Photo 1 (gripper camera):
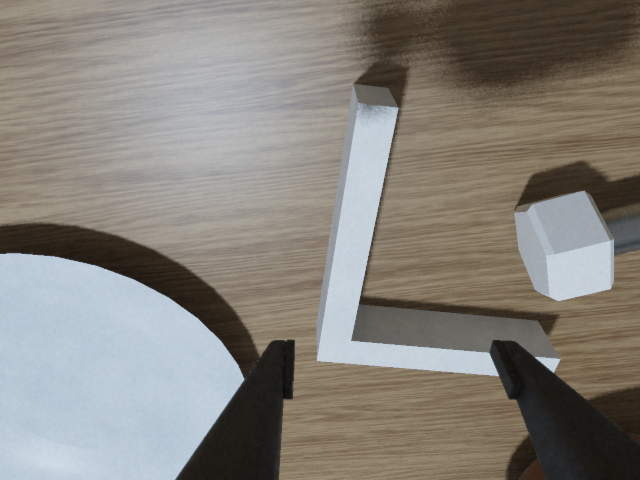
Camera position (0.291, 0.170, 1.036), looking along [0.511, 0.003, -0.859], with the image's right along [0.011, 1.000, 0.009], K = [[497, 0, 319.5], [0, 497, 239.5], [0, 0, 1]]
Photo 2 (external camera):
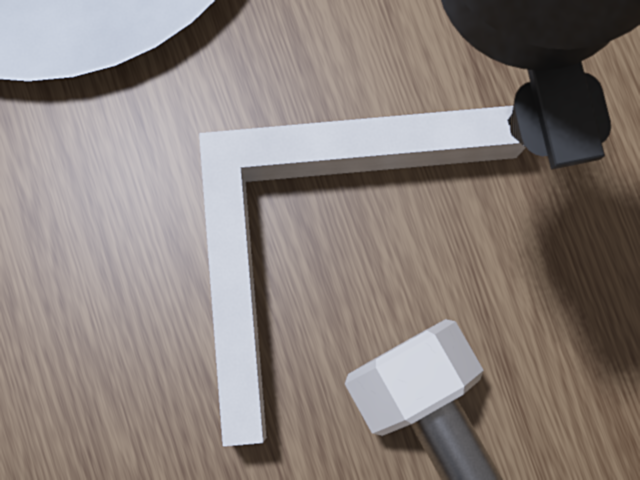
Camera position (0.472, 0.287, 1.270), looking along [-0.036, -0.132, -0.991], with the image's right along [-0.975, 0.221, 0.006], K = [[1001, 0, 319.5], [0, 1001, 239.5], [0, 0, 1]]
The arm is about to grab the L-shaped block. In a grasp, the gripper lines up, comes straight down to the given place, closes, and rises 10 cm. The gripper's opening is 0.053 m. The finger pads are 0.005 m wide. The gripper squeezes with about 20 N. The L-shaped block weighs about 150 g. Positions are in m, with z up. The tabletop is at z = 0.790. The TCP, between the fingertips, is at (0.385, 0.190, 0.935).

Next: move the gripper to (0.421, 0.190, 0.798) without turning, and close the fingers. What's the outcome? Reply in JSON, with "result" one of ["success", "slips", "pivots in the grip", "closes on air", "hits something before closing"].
{"result": "success"}

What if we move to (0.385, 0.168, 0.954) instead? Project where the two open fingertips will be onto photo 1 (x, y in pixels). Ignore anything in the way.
(199, 403) and (422, 403)

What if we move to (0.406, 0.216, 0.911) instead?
(379, 341) and (537, 342)
